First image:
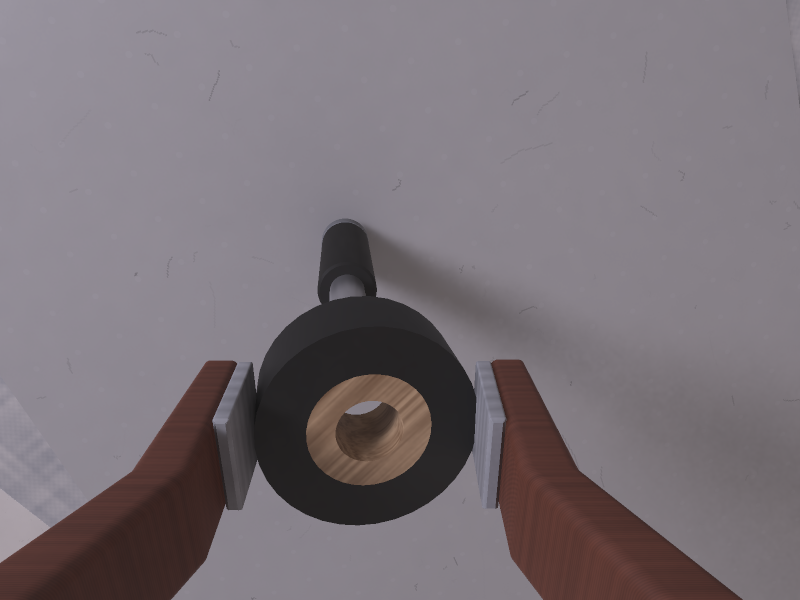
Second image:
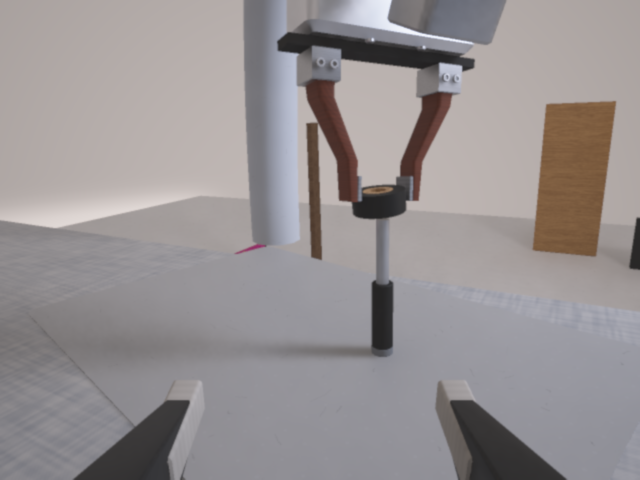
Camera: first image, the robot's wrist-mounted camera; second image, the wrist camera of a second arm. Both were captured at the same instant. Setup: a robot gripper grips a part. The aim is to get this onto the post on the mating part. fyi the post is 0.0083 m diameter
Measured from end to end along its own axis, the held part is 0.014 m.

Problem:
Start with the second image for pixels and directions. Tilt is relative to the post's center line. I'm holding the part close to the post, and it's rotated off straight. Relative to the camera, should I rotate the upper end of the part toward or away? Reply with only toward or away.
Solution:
away
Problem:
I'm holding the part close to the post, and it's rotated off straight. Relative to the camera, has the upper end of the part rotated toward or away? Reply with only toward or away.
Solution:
toward
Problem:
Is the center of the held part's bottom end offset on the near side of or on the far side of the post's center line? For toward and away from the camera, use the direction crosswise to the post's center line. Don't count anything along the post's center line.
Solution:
Far side
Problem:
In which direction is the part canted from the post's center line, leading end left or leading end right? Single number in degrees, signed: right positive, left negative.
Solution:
4
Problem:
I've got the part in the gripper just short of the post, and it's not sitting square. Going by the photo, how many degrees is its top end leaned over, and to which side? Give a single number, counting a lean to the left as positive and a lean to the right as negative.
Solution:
4°
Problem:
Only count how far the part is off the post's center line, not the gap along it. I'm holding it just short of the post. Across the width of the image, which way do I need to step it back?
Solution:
To the right.
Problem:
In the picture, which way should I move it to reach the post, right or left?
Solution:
right
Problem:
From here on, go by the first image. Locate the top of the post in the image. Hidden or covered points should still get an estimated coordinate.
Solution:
(350, 367)
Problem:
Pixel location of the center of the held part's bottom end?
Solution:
(358, 387)
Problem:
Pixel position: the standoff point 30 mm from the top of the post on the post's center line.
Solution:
(354, 470)
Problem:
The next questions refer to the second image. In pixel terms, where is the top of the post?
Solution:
(382, 219)
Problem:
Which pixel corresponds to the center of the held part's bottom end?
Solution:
(379, 212)
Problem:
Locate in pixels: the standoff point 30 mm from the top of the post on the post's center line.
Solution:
(382, 170)
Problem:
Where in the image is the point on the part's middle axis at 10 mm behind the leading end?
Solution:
(378, 196)
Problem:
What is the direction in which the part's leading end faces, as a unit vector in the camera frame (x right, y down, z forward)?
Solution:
[0.11, 0.95, 0.29]
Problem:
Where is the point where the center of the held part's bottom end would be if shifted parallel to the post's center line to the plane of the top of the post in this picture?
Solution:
(379, 218)
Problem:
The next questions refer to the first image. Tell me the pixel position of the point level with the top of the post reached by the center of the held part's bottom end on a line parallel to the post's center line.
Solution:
(357, 376)
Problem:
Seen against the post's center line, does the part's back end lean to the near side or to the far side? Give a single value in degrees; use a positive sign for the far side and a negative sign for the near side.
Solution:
0
